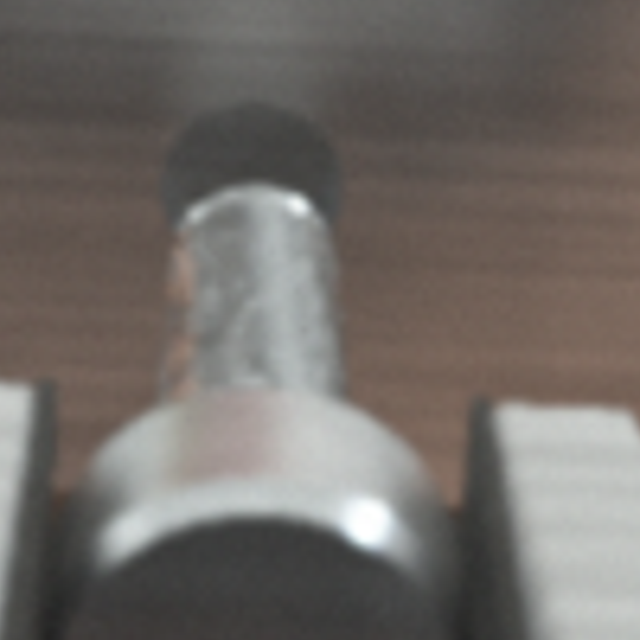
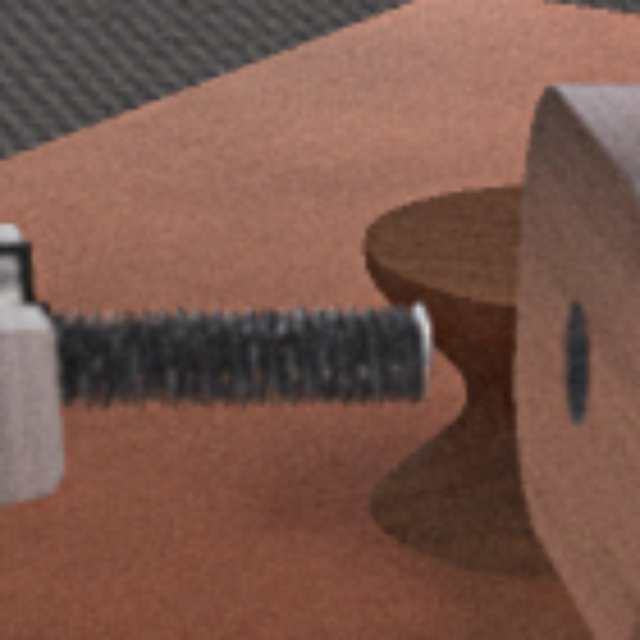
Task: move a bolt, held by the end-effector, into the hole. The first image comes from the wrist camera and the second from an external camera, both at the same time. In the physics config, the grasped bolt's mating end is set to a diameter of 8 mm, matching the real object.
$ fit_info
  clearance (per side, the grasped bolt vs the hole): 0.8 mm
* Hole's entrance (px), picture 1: [251, 189]
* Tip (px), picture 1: [253, 261]
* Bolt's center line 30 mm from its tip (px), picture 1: [255, 570]
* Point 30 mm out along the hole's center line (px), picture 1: [253, 446]
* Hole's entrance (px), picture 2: [577, 363]
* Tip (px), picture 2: [423, 356]
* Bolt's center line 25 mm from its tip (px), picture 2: [90, 360]
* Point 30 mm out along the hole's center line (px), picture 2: [181, 369]
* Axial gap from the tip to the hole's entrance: 11.8 mm
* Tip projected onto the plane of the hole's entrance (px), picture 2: [577, 353]
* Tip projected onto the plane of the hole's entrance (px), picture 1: [252, 175]

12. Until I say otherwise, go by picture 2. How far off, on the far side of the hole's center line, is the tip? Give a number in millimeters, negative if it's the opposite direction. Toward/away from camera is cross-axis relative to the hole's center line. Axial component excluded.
-0.2

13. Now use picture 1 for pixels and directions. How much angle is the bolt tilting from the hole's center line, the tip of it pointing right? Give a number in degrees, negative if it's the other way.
0
